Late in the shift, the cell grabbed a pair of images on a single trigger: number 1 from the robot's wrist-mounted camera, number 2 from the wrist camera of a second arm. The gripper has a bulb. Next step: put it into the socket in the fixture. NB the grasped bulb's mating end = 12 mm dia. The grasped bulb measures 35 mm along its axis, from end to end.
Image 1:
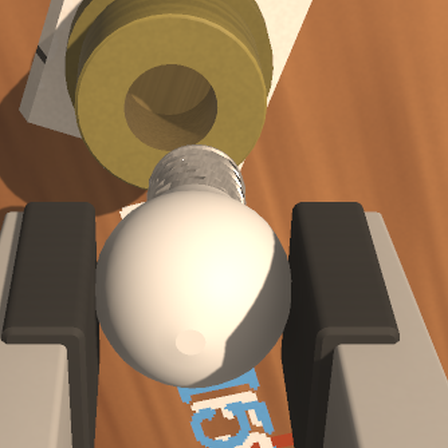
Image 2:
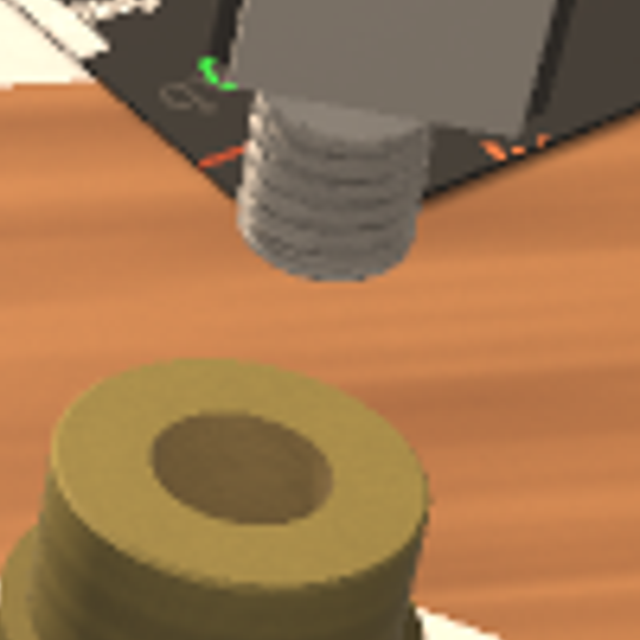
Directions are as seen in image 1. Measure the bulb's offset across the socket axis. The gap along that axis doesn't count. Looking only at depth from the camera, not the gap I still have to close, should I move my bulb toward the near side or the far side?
Toward the near side.
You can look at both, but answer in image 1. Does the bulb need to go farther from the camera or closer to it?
Closer to the camera, by 2.7 mm.
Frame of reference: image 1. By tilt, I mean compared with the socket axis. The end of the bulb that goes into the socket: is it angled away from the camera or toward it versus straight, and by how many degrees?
Away from the camera, 3°
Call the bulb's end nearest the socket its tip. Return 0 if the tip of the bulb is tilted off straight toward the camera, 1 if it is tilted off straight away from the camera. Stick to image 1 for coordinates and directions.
1
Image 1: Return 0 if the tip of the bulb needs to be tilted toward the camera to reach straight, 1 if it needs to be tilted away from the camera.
0
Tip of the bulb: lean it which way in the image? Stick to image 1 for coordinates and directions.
Left
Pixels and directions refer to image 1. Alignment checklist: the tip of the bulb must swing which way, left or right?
left
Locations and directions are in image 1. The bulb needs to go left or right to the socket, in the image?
Left
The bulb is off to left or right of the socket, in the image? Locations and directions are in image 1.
Right
